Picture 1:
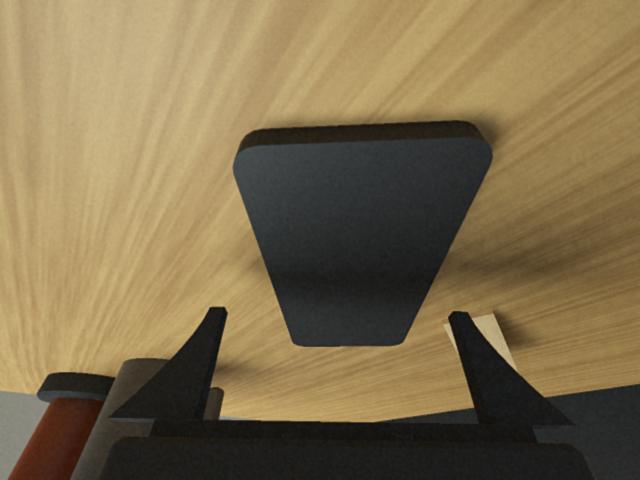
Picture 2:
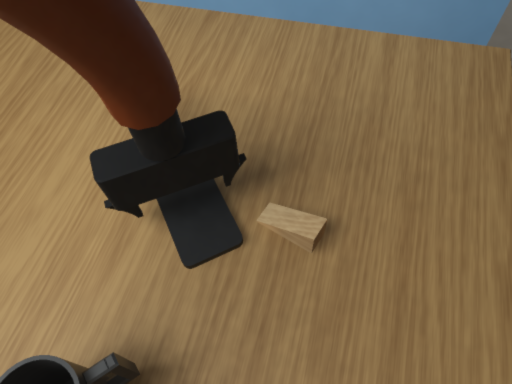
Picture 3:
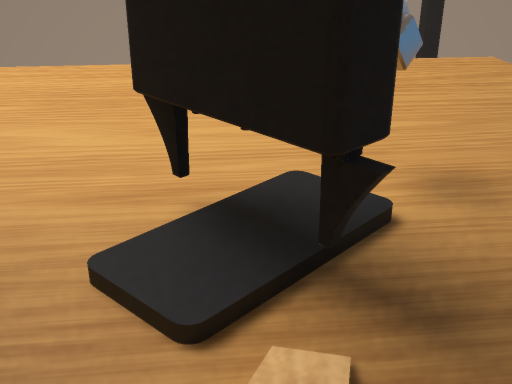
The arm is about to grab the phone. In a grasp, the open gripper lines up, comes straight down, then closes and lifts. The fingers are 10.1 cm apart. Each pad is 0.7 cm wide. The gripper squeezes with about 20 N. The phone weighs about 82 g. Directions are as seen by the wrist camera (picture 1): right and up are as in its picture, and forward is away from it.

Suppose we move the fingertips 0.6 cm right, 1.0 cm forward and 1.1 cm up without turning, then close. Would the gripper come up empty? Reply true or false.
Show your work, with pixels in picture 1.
Open fingertips: [245, 280] and [453, 285]
Their height above the table: 0.5 cm
Way in: clear.
The fingers overlap it by 0.4 cm from their tips.
Width at the pads: 7.3 cm
Once gripped, the pads press on it head-on.
Weight: about 82 g
Center of mass: [350, 281], 0.1 cm horizontally from the middle of where it's gripped
The pads can hold that.
Answer: false

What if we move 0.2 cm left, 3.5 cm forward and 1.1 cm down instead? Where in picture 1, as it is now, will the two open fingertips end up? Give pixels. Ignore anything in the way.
[243, 314] and [417, 317]

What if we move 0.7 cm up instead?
[226, 293] and [450, 298]
